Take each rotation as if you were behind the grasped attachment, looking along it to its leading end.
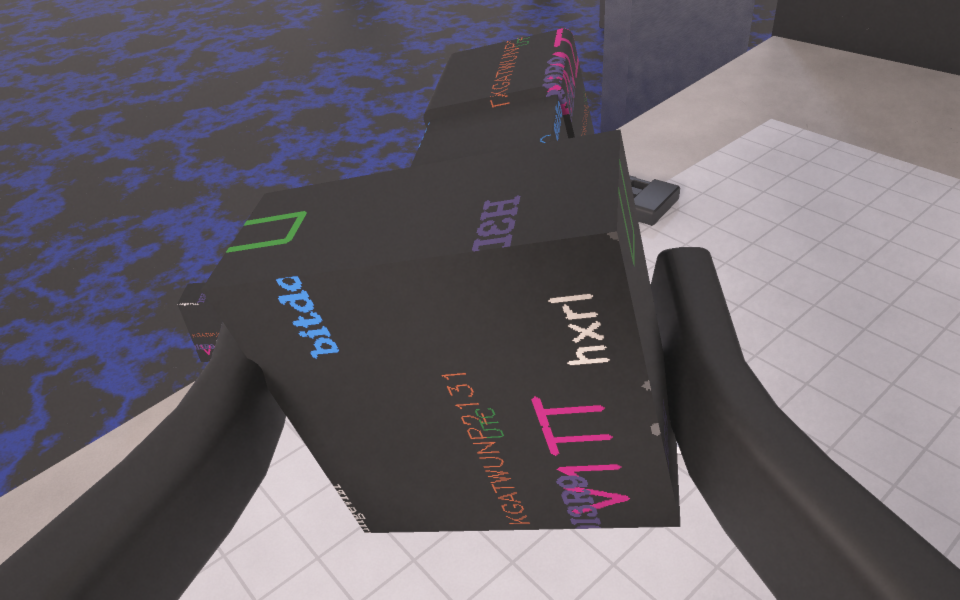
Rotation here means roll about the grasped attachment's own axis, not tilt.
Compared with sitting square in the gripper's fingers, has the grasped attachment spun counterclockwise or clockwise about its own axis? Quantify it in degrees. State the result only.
17° counterclockwise
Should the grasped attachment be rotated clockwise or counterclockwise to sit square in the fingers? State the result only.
clockwise
